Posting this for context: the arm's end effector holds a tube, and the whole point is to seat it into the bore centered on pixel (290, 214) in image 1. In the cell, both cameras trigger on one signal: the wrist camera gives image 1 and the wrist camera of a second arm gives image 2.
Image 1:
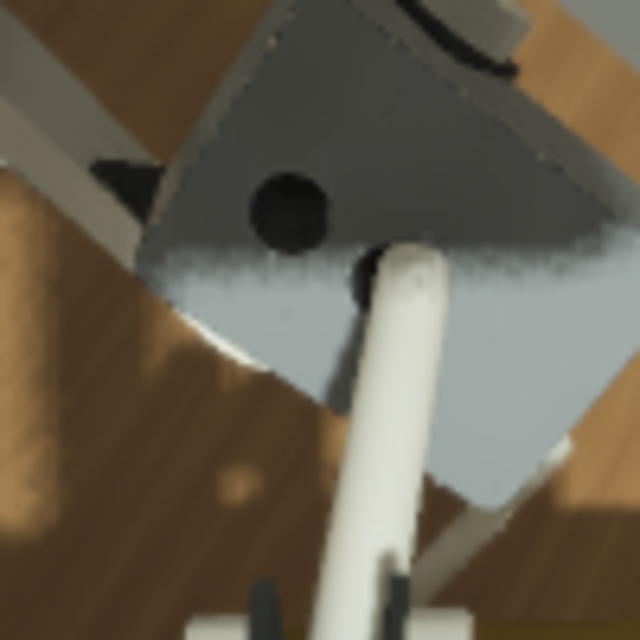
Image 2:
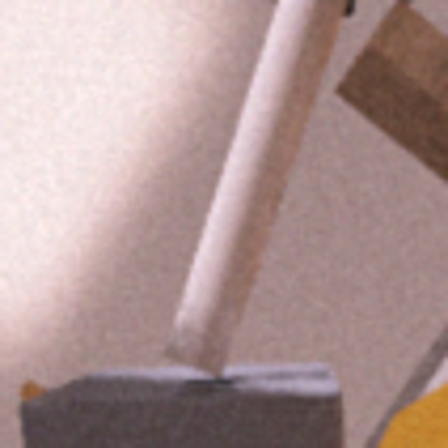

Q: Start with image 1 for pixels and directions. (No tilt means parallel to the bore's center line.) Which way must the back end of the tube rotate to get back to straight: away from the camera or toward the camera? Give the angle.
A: Toward the camera, 21.1°
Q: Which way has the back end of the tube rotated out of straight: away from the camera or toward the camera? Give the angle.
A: Away from the camera, 21.1°
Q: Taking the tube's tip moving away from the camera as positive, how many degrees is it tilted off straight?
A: -21.1°
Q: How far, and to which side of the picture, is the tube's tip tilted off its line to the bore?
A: 7.2° to the right
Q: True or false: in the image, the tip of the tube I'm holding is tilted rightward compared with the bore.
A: True
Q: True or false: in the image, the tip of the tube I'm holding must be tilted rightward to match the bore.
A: False
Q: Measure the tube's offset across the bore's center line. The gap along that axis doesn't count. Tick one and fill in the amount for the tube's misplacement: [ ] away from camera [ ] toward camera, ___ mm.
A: Away from camera, 4.1 mm
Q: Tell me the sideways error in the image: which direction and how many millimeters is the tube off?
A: Right, 10.4 mm
